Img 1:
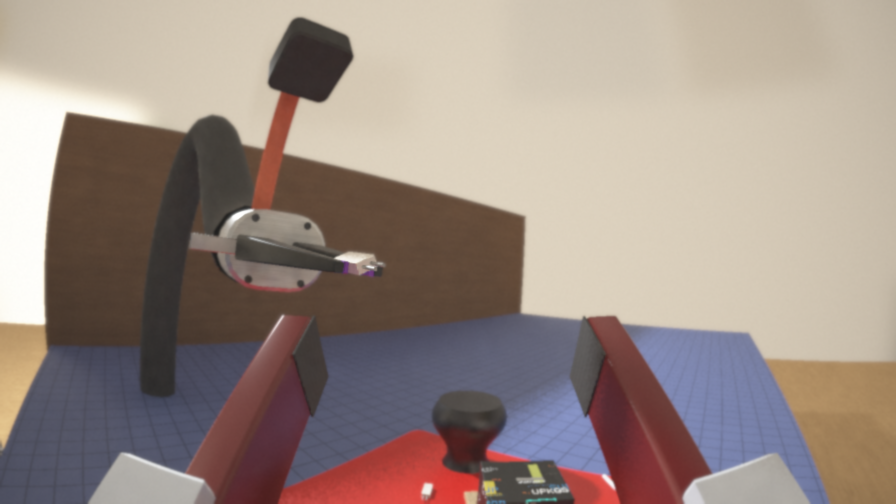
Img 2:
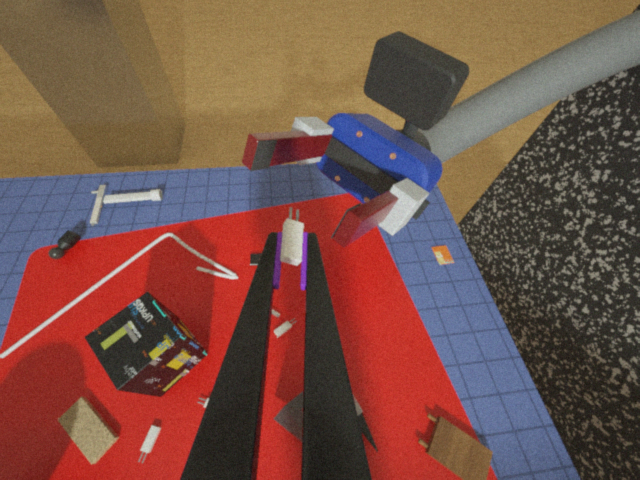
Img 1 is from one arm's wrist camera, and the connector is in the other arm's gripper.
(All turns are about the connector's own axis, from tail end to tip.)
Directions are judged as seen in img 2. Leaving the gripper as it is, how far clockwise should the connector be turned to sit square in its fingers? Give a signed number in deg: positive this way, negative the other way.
-27
